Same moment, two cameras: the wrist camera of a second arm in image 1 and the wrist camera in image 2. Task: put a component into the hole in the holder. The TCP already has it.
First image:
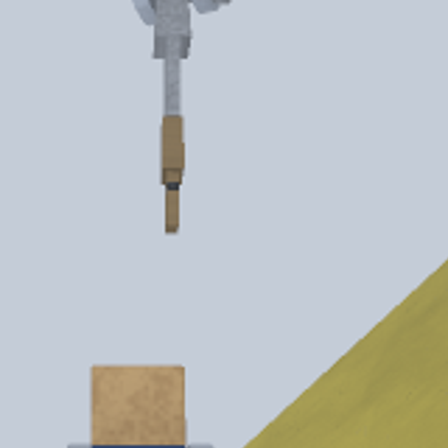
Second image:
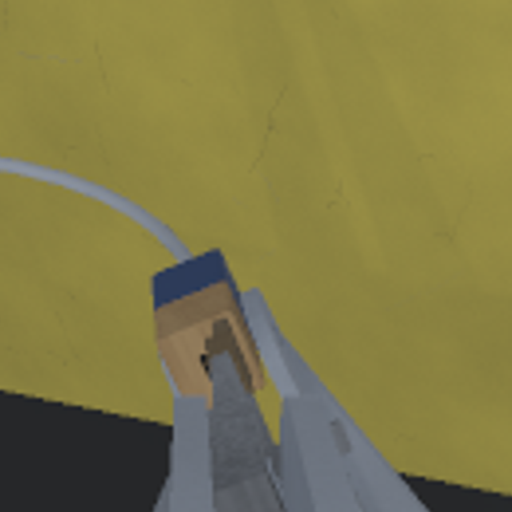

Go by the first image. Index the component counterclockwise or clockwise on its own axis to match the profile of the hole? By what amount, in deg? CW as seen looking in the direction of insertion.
Unclear from this view: probably between 23 degrees clockwise and 17 degrees counterclockwise. I'd look again from closer, or from another side.
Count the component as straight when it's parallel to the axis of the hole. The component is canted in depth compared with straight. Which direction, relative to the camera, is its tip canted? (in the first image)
Toward the camera
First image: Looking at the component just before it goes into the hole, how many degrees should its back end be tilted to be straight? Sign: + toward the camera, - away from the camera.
+12°
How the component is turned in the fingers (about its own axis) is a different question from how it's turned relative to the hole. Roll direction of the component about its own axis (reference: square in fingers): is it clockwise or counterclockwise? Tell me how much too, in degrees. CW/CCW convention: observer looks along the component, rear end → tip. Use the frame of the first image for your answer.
Can't tell exactly from this view: somewhere between 15 degrees counterclockwise and 56 degrees counterclockwise. A closer look or another angle would help.
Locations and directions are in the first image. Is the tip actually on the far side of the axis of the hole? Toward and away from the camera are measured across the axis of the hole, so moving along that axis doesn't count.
Yes
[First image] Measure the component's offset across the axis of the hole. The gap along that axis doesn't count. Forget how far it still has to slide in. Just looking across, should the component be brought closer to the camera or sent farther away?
closer
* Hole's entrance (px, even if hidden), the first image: [135, 367]
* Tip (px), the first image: [172, 229]
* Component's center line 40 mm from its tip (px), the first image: [171, 33]
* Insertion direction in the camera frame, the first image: [0.00, 0.99, -0.16]
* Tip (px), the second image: [225, 332]
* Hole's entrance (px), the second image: [211, 365]
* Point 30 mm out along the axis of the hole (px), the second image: [228, 474]
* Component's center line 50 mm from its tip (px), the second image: [243, 483]
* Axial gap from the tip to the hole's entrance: 24.5 mm
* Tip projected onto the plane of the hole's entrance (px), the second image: [211, 256]
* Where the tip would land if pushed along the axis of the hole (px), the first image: [174, 372]
